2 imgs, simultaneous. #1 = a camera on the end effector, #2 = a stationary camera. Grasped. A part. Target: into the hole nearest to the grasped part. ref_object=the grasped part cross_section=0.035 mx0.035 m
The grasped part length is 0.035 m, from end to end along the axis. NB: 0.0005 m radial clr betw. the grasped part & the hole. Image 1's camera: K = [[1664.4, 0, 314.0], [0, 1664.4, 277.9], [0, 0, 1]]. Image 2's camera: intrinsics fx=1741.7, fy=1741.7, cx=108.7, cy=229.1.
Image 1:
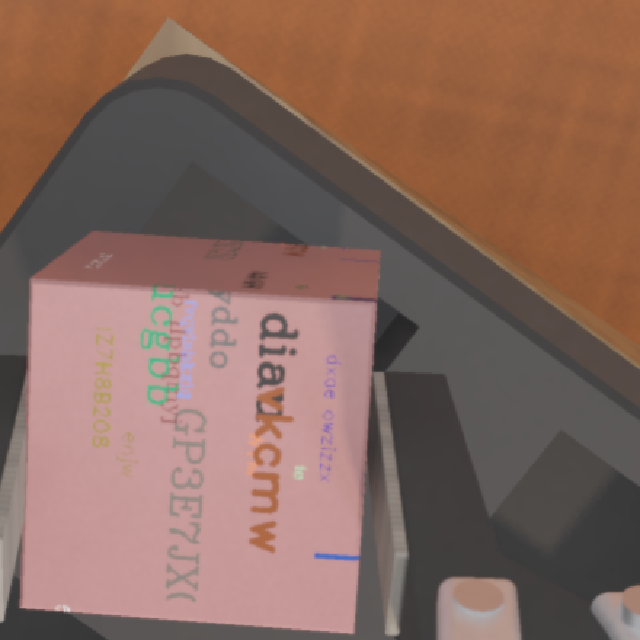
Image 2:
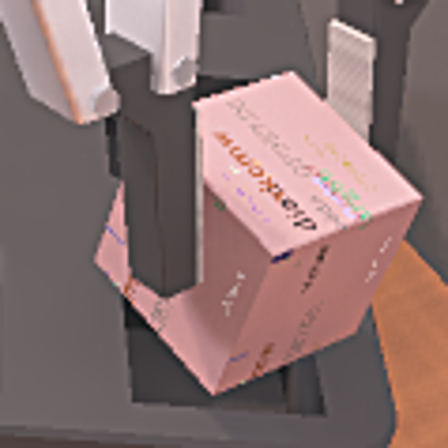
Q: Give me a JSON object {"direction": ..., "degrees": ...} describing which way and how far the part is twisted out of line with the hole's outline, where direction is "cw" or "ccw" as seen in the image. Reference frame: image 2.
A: {"direction": "ccw", "degrees": 33.1}

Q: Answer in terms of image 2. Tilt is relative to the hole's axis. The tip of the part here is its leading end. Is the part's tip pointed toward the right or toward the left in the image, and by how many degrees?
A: Toward the left, 3.0°

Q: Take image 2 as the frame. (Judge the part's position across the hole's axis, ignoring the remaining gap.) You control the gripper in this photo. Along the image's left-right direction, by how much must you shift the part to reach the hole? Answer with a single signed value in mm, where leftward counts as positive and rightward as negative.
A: -1.2 mm
